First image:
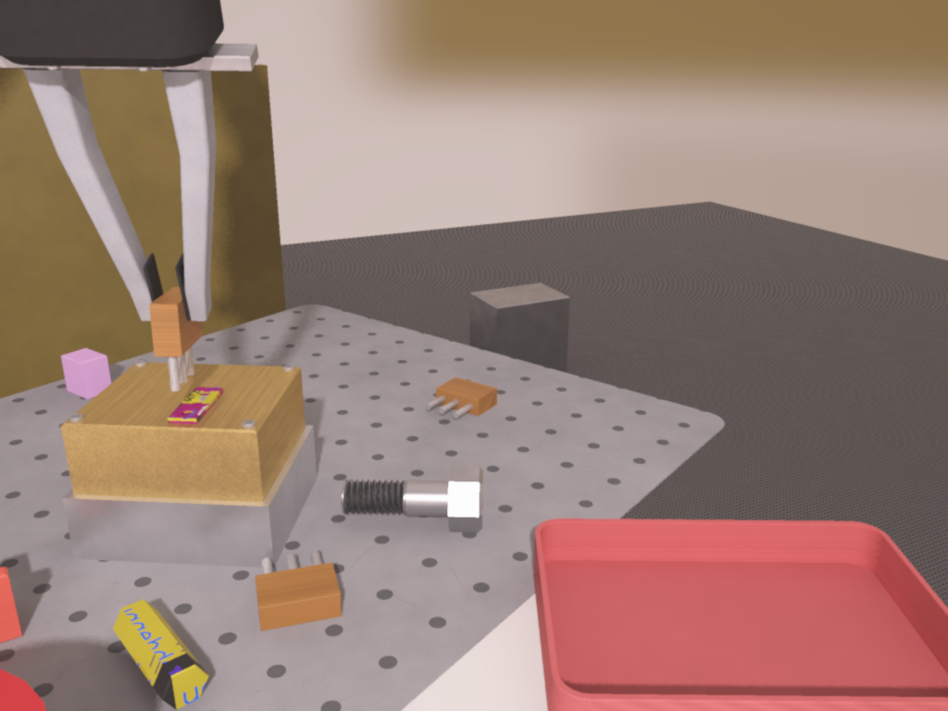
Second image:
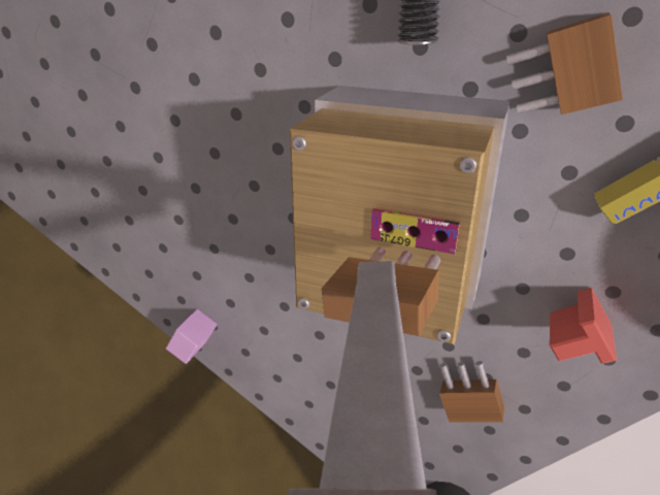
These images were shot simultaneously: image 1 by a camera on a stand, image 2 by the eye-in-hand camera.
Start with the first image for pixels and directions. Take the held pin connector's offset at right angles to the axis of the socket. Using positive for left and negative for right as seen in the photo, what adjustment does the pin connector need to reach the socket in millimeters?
-5.3 mm
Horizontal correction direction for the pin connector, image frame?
right
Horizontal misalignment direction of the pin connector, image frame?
left
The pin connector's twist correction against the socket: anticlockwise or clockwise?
The twist correction is clockwise.
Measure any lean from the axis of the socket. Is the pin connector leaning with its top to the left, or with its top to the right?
Top to the right
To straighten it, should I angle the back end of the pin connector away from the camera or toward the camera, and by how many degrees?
Toward the camera, 4 degrees
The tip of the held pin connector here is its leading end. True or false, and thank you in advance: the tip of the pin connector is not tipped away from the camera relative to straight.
True
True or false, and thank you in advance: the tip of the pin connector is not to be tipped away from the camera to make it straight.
False
